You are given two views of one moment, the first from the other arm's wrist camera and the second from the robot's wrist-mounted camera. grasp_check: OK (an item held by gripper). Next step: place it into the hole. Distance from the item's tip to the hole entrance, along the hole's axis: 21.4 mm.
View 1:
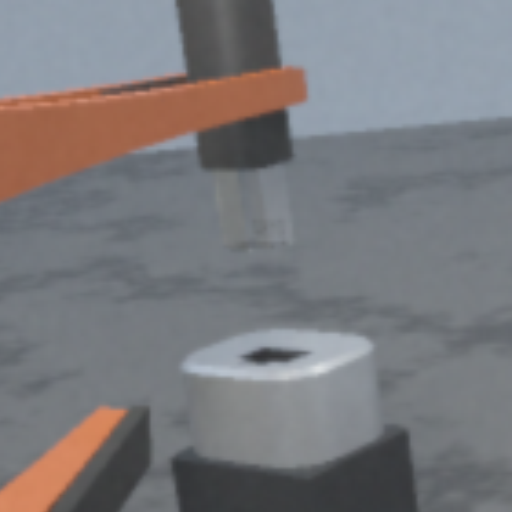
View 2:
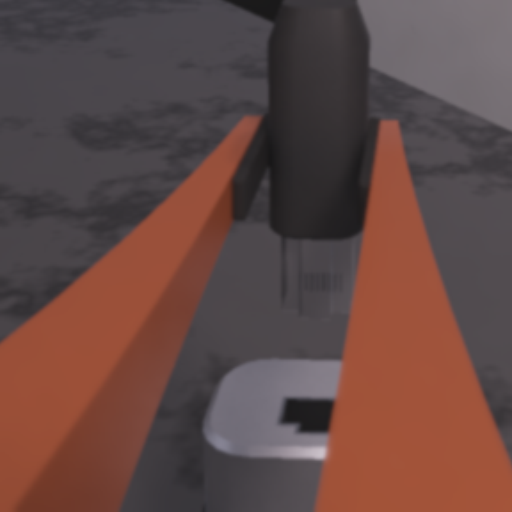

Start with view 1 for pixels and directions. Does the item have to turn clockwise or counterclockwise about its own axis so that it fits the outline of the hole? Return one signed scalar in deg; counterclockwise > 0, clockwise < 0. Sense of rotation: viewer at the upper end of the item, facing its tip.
0
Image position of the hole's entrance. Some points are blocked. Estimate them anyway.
(274, 355)
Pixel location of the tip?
(258, 244)
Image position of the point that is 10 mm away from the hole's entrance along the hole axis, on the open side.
(267, 304)
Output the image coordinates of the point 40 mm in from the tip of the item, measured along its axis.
(228, 25)
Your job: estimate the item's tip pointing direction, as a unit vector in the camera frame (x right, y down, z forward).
[0.09, 0.96, 0.27]
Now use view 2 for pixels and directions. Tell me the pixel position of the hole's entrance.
(318, 411)
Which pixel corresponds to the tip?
(318, 303)
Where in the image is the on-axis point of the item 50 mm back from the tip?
(319, 15)
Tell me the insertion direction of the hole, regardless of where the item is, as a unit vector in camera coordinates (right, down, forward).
[-0.04, 0.96, 0.29]
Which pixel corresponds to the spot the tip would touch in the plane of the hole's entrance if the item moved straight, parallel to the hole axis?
(318, 411)
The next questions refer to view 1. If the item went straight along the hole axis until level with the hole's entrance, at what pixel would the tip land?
(274, 355)
